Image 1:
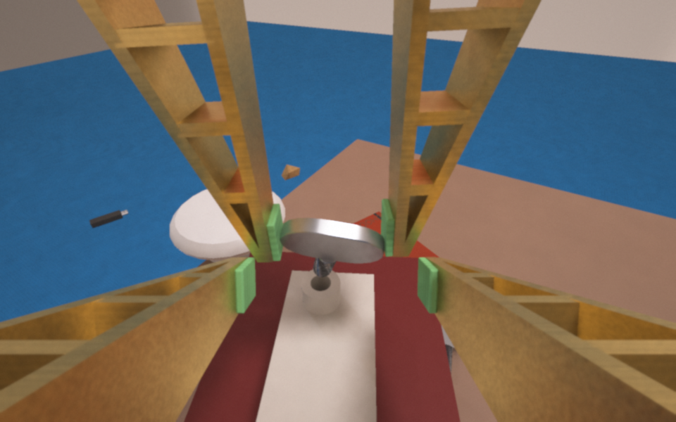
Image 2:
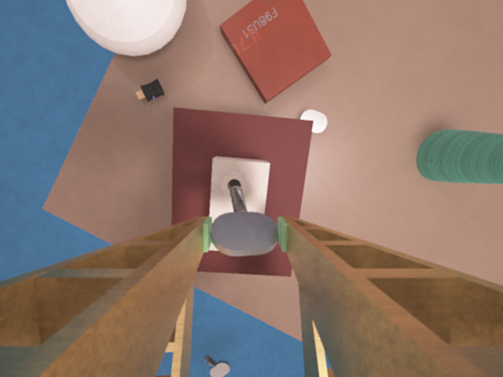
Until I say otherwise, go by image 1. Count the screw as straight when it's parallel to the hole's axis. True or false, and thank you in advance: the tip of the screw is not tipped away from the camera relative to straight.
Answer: False

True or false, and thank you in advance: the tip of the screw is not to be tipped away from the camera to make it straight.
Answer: True

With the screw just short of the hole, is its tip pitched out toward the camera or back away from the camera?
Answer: Back away from the camera

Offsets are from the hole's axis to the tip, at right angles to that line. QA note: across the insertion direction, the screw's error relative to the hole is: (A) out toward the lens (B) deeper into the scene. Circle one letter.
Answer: A

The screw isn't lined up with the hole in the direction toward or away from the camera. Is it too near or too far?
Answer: Too near

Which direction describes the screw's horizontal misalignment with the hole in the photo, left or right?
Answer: Right

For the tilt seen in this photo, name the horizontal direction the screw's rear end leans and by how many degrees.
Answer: Right, 7°

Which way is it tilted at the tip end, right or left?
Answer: left

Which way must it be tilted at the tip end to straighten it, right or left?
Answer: right
